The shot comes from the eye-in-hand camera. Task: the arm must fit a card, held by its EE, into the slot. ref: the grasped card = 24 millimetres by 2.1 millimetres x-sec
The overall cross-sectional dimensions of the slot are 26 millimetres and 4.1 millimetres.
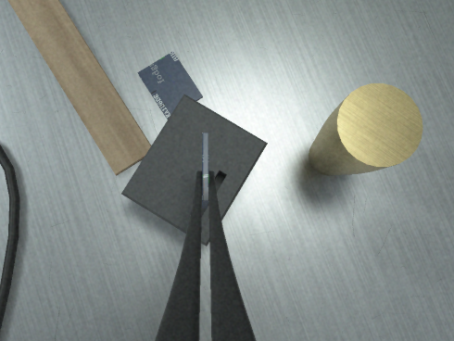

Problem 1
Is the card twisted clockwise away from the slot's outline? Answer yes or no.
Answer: No

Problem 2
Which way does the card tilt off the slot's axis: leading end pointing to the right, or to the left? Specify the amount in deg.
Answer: left, 0.7°

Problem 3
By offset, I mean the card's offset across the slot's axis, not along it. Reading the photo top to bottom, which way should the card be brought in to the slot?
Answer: Toward the bottom

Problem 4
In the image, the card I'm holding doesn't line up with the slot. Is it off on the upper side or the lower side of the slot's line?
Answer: upper

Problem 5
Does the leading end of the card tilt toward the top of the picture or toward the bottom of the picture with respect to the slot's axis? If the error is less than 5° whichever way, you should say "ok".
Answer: ok
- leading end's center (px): (204, 179)
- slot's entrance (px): (209, 195)
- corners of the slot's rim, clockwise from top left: (219, 170), (226, 174), (198, 221), (191, 217)
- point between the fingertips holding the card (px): (205, 175)
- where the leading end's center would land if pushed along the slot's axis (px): (204, 186)
